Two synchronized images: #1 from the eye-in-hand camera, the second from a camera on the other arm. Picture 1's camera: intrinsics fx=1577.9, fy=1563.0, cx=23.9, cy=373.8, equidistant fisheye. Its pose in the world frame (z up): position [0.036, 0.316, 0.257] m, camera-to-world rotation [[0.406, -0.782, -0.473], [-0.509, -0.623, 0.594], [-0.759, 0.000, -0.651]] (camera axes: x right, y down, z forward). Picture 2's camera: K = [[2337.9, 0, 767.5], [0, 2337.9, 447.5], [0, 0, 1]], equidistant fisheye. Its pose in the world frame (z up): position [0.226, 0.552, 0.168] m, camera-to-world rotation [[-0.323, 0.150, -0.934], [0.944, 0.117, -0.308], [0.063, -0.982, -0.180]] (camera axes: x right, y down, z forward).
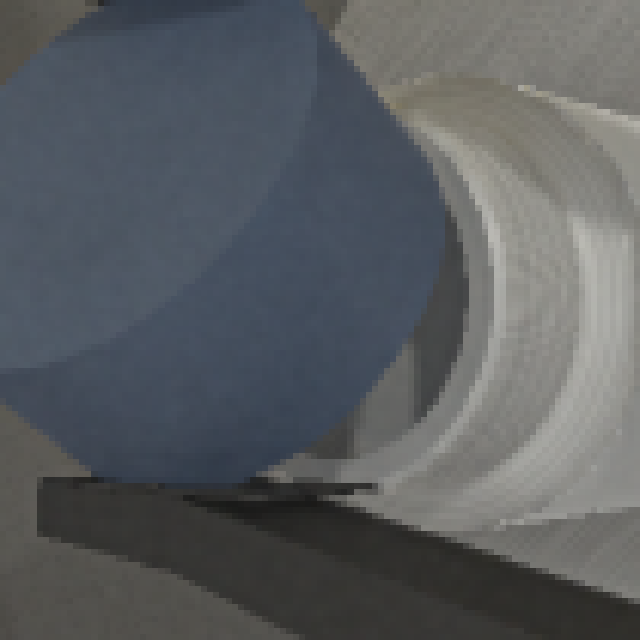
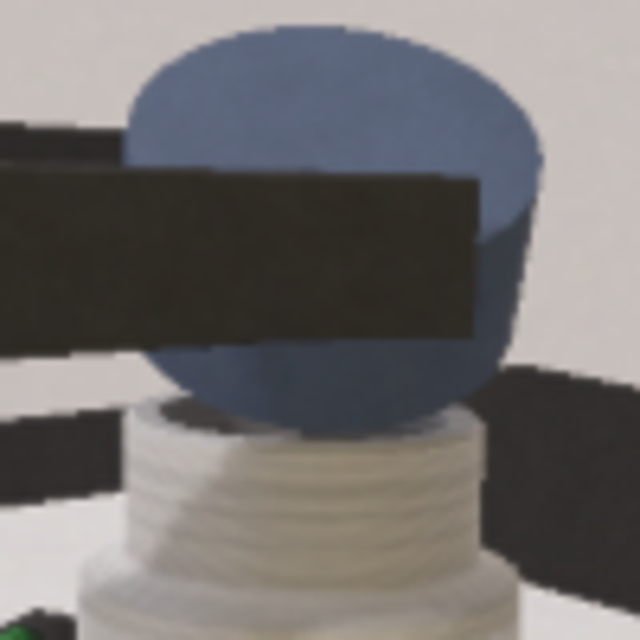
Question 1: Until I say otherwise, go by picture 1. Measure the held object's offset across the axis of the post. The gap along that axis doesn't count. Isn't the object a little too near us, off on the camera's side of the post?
No
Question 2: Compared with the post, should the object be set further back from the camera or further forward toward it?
Further forward
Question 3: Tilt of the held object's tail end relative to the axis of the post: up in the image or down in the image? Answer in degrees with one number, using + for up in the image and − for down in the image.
31
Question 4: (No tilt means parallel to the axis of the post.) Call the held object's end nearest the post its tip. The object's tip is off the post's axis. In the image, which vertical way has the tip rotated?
Down
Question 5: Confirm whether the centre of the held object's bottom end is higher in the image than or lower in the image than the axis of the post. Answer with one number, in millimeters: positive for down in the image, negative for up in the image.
0.4
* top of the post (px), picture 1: (331, 295)
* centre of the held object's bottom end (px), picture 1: (239, 293)
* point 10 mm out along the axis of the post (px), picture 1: (274, 292)
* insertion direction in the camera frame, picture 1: [0.76, 0.00, 0.65]
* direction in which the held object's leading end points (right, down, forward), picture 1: [0.63, 0.52, 0.58]
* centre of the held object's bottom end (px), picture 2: (317, 300)
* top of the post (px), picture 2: (304, 413)
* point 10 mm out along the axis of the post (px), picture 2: (307, 334)
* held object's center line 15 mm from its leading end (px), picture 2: (328, 203)
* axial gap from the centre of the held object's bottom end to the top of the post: 14.3 mm
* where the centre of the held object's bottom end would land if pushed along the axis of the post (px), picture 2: (314, 412)
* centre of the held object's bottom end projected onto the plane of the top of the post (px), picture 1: (322, 298)
